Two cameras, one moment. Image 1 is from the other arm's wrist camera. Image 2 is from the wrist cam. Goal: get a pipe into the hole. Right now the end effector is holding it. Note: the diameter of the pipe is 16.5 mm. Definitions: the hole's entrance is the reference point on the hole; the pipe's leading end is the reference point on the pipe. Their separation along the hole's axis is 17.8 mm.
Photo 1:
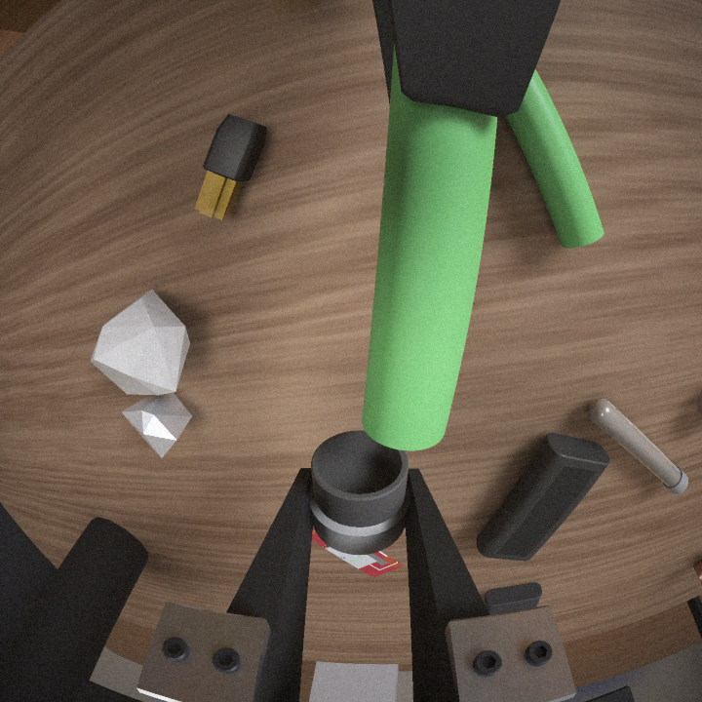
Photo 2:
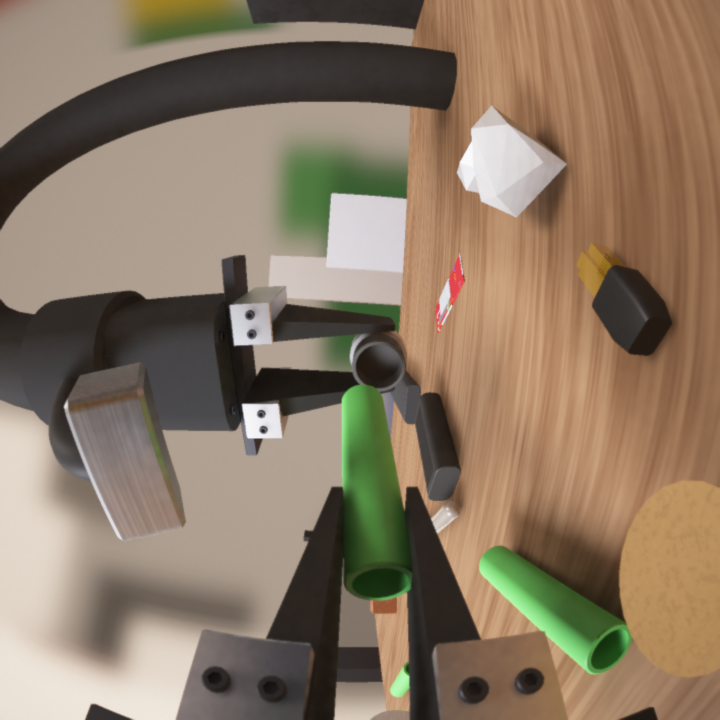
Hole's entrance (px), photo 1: (359, 461)
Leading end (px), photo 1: (403, 423)
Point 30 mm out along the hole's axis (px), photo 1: (360, 352)
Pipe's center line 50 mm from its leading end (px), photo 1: (440, 148)
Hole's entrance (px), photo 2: (378, 367)
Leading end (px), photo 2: (362, 403)
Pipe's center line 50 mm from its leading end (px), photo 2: (371, 489)
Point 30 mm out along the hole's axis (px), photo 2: (379, 396)
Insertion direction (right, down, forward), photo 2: [0.03, -0.33, 0.94]
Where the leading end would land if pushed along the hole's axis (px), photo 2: (363, 385)
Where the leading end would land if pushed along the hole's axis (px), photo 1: (397, 482)

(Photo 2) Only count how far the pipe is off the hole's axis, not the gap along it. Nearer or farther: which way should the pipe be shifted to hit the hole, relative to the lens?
Nearer

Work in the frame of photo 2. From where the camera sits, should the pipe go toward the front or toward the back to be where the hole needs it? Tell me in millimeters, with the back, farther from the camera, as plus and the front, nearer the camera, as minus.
-8.7 mm

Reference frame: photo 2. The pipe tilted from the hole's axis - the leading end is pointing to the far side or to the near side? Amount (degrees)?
Near side, 4°

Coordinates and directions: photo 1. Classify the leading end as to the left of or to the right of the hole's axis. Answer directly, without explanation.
Right

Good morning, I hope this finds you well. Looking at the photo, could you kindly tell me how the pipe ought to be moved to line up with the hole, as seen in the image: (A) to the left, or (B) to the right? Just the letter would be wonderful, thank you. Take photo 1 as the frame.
A
